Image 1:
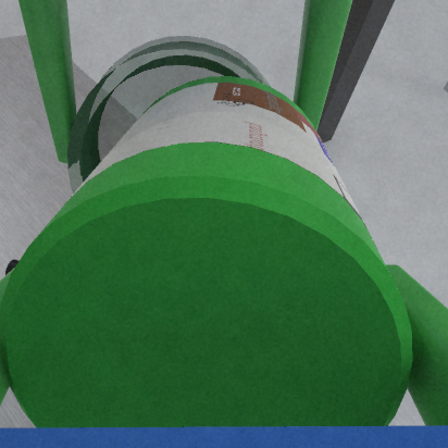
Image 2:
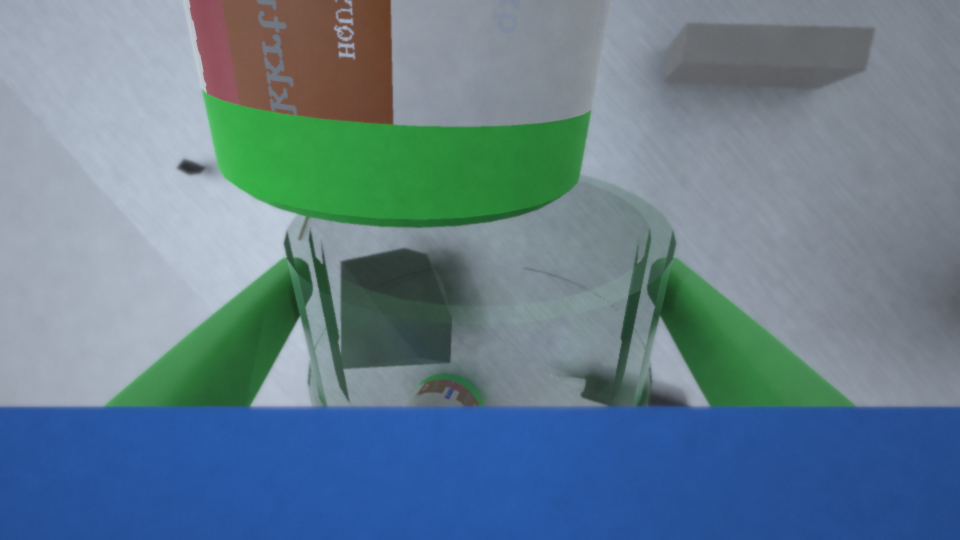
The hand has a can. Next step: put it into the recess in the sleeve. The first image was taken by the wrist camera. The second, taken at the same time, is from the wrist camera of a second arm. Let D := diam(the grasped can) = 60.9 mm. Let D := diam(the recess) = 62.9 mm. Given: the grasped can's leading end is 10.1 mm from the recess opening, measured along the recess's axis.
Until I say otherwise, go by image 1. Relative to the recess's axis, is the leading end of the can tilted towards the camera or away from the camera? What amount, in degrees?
0°
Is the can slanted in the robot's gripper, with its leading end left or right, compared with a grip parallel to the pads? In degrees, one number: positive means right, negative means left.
4
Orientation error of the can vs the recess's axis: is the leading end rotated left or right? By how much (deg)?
4° right
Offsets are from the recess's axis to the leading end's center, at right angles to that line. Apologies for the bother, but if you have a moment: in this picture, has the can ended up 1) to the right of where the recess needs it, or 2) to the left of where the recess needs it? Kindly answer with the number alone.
1
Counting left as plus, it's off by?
-13 mm
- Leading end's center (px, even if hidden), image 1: [223, 185]
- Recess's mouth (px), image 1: [181, 174]
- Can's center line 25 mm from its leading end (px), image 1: [219, 217]
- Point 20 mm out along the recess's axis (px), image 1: [178, 196]
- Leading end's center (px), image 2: [409, 164]
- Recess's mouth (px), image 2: [480, 215]
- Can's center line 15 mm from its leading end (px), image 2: [409, 75]
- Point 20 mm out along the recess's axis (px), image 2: [480, 107]
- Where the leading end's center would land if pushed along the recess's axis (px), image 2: [413, 215]
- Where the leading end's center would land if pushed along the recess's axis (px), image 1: [222, 175]
